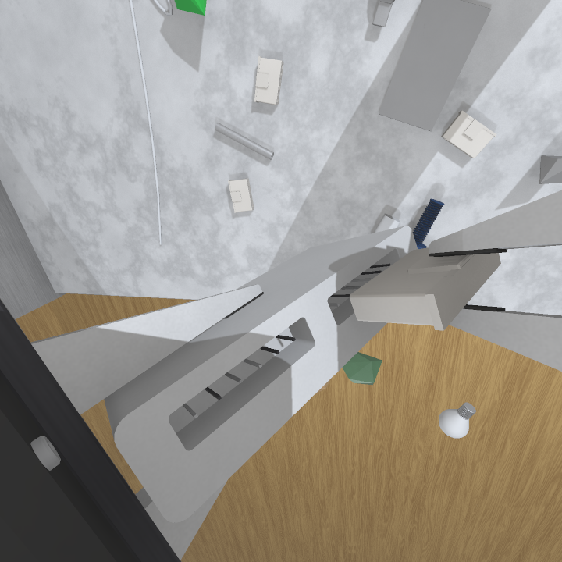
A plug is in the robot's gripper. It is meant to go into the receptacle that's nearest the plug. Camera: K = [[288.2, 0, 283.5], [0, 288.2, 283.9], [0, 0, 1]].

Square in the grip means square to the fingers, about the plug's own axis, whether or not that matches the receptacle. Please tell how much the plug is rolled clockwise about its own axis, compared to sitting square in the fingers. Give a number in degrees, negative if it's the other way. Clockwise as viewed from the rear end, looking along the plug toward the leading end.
-24
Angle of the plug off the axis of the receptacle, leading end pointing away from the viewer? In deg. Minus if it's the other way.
0
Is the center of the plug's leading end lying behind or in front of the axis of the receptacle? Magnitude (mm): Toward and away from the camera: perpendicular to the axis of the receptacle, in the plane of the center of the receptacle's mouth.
behind, 5 mm
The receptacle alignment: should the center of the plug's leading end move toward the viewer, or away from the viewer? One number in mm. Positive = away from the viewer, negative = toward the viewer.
-5
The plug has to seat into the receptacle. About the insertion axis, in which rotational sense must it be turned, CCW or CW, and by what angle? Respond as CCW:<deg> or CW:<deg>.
CCW:2
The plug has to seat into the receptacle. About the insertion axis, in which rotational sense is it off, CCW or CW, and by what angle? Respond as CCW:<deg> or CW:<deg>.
CW:2
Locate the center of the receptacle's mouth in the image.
(370, 282)
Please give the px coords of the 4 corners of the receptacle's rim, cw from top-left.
(326, 299), (396, 247), (404, 270), (337, 326)
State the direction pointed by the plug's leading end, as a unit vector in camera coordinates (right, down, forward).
[-0.58, 0.05, 0.81]
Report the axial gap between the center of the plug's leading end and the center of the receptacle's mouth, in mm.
3 mm
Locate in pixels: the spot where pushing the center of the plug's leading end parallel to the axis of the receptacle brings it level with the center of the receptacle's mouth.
(379, 282)
